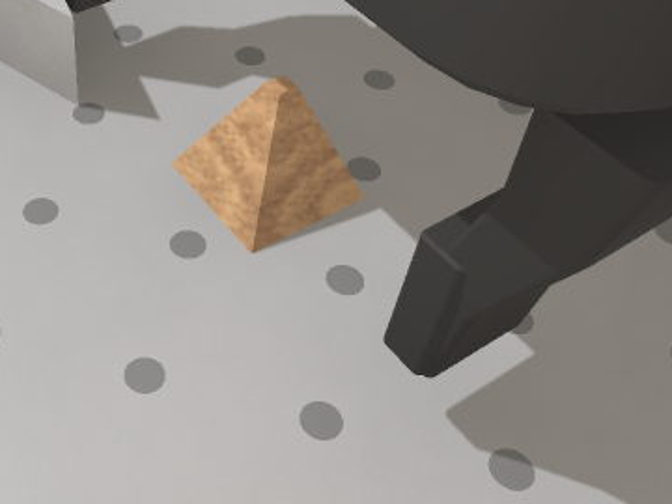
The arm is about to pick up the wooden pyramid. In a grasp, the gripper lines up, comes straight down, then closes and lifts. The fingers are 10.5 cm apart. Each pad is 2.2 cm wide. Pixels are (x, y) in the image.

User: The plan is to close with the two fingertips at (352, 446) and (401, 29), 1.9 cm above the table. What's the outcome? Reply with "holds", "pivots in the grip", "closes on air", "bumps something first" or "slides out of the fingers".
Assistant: closes on air
